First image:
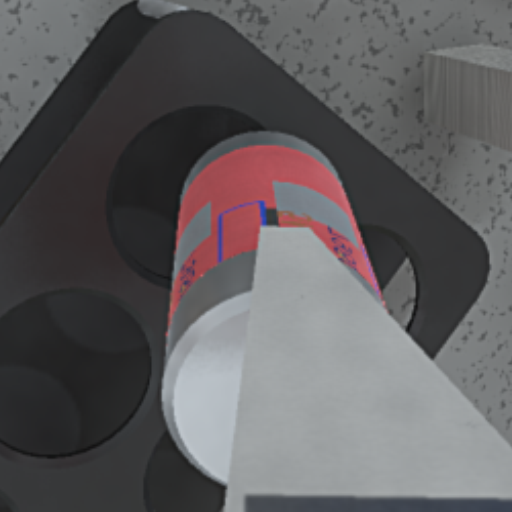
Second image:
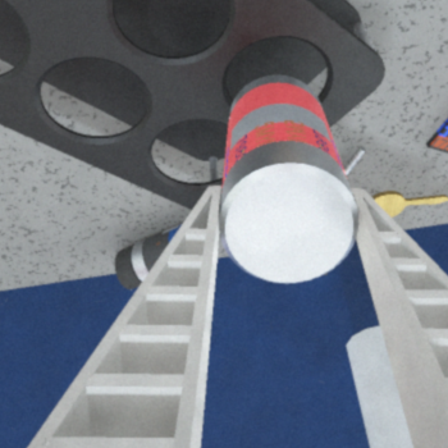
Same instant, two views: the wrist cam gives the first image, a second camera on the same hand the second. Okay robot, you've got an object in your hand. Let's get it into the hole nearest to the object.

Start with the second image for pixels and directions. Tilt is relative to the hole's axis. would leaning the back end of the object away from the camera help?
yes
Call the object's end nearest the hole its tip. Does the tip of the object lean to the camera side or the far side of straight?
It leans to the far side, by 20°.
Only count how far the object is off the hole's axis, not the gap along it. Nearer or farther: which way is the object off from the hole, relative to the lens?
Farther
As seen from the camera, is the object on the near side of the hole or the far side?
far
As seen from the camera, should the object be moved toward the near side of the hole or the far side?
near
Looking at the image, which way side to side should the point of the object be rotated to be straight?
Left
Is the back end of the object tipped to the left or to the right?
left
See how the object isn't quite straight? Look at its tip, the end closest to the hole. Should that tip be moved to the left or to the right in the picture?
Left
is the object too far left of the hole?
yes
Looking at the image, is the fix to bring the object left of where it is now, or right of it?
The fix is to bring it right.
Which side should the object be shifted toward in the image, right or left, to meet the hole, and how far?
Right, 4.0 mm
